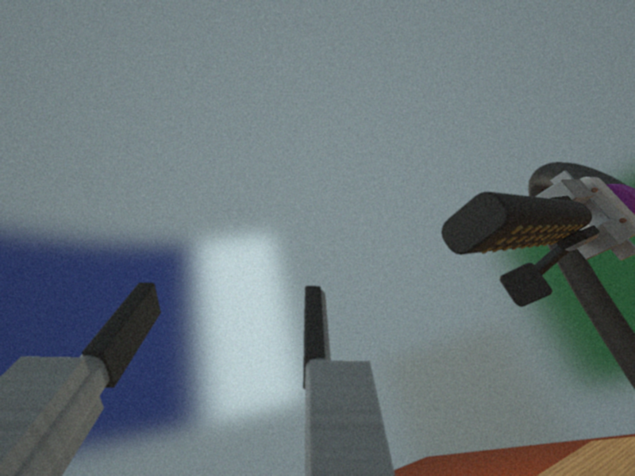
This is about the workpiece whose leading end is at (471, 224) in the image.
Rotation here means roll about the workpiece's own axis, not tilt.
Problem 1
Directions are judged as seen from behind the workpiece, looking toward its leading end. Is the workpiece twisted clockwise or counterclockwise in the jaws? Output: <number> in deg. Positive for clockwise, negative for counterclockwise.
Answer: 3
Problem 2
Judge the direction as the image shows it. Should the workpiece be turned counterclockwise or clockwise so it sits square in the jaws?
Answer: Clockwise
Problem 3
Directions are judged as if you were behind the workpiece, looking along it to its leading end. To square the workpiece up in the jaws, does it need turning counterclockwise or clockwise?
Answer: Counterclockwise
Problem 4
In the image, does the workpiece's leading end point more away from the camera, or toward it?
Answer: Toward
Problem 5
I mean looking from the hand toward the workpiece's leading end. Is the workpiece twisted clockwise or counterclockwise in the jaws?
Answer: Clockwise
